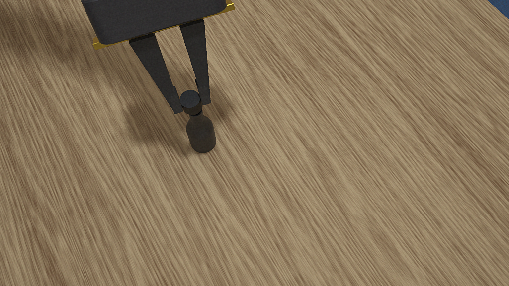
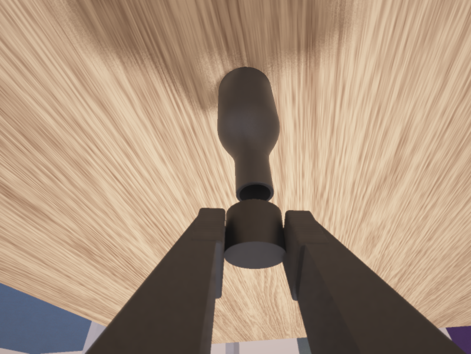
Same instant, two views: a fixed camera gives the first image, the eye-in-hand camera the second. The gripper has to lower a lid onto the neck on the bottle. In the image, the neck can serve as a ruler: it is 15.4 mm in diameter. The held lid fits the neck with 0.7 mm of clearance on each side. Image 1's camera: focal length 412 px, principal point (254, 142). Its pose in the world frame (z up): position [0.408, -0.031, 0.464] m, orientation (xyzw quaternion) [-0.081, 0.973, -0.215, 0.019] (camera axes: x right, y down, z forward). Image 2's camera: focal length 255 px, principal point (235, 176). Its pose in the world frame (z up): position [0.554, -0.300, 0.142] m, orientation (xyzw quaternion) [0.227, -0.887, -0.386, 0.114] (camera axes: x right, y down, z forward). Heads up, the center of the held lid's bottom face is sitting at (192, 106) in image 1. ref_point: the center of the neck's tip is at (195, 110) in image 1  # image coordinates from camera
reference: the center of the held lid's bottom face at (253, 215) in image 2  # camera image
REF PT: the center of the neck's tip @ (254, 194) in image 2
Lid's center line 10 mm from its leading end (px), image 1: (191, 101)
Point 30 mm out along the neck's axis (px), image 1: (191, 95)
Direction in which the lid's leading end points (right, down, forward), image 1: [0.04, 0.40, 0.92]
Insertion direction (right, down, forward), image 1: [0.00, 0.42, 0.91]
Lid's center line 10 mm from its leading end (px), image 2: (254, 239)
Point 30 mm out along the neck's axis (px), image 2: (262, 268)
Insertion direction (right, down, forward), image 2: [-0.03, -0.74, 0.68]
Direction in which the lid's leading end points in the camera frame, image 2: [0.02, -0.74, 0.67]
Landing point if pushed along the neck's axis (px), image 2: (251, 195)
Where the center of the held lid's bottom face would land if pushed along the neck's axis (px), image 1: (193, 110)

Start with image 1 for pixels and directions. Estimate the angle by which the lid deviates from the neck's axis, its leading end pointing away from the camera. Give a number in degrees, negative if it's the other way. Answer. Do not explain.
1

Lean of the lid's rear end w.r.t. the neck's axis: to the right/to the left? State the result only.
Left

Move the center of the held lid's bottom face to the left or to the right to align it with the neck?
Right

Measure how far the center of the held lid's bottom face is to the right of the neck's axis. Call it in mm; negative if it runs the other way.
-1.2
